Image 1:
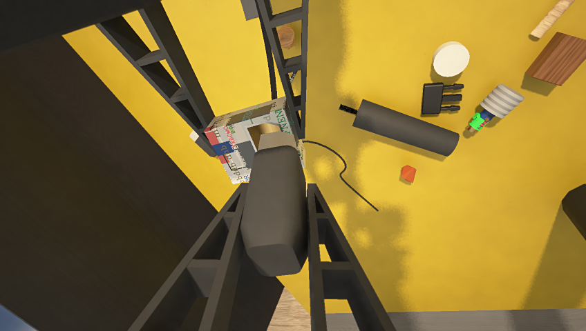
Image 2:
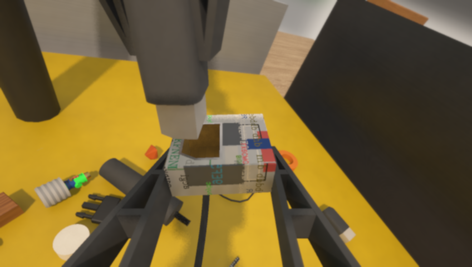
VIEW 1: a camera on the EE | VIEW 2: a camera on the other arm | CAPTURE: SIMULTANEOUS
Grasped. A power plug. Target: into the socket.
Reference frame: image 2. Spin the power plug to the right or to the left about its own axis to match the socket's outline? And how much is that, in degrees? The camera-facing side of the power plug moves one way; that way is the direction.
5 deg right
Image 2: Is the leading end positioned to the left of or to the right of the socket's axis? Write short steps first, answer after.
Leading end at [185, 125], socket at [202, 139]
Gap along the axis ≈ 5.8 mm
Pushed straight in, it lands at [187, 137]
Its miss has a component of 14.2 px to the left
Scale that way ≈ 2.59 px/mm
Offset = 14.2 / 2.59 = 5.5 mm
Answer: Left
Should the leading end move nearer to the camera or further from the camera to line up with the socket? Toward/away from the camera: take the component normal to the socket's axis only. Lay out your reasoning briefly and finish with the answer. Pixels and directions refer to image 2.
Image 2: leading end at [185, 125], socket at [202, 139]
Image 1: leading end at [282, 149], socket at [269, 143]
Let g be the gap along the axis, d the offset away from image 2's camera, and s the offset to the right in image 2
s ≈ -5.5 mm
In image 2 it looks 6.1 mm out along the axis: 0.77 g + 0.64 d + 0.03 s = 6.1
In image 1 it looks 5.9 mm across the axis (right is positive): 0.69 d - 0.73 s = 5.9
Solving: g = 5.9 mm, d = 2.7 mm
Answer: Nearer
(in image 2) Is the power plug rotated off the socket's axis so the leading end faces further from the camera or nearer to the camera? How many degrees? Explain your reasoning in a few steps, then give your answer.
If it were straight, the power plug would be seen about 55° from end-on
It's seen about 62° from end-on
Its back end leans 62 - 55 = 7° further from the camera, so its leading end points nearer to the camera
Answer: 7 deg nearer
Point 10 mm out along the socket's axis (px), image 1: [266, 154]
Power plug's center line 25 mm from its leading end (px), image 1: [279, 191]
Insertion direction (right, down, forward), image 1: [0.04, -0.55, 0.83]
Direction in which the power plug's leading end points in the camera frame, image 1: [0.01, -0.66, 0.75]
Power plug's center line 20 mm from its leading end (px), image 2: [178, 72]
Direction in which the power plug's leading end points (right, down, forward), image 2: [-0.01, 0.86, 0.51]
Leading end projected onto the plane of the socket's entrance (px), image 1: [283, 143]
